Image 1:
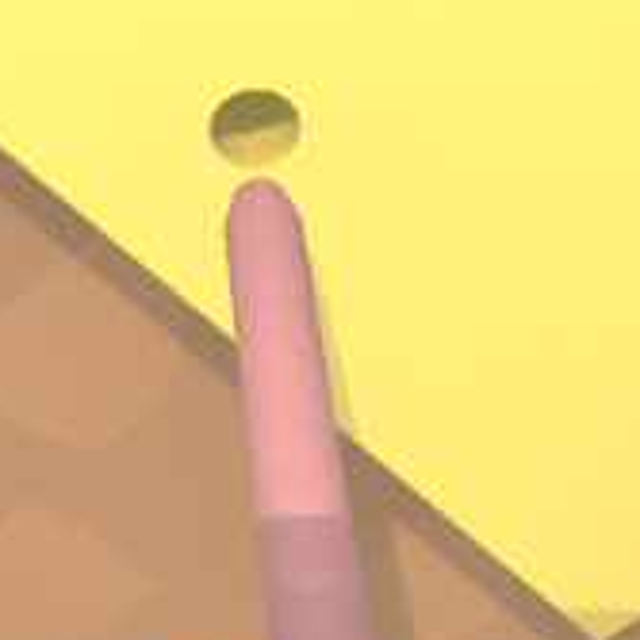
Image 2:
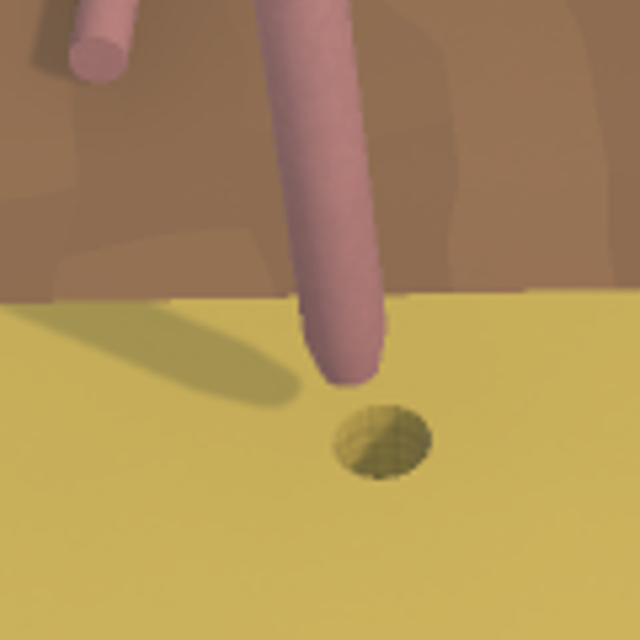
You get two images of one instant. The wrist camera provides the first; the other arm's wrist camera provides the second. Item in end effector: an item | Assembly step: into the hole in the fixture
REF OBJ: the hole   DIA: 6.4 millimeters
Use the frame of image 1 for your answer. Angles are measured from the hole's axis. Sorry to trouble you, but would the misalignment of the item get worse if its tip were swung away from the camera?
No
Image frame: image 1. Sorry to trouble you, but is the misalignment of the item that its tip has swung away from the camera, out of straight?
No
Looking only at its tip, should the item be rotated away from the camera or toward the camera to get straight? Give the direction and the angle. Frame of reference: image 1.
Away from the camera, 6.4°
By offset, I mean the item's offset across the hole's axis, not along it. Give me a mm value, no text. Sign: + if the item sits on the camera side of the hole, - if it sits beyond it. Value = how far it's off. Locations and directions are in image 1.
-2.8
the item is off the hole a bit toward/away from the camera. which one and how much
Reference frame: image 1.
away, 2.8 mm
